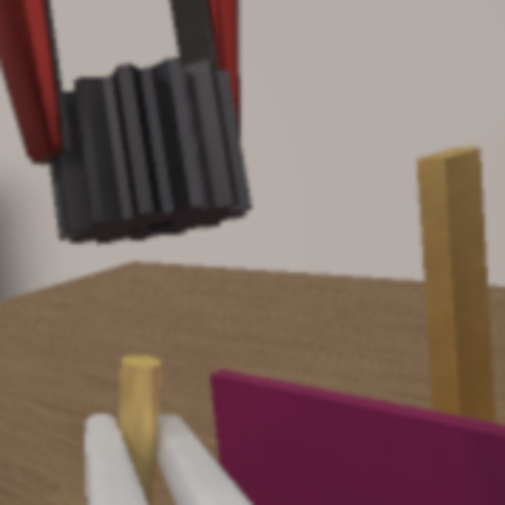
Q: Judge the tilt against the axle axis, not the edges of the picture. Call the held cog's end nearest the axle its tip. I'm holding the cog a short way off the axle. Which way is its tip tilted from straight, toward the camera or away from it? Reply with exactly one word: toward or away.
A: toward
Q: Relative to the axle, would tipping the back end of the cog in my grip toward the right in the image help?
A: Yes
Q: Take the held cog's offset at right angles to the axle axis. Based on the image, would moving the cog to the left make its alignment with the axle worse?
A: No
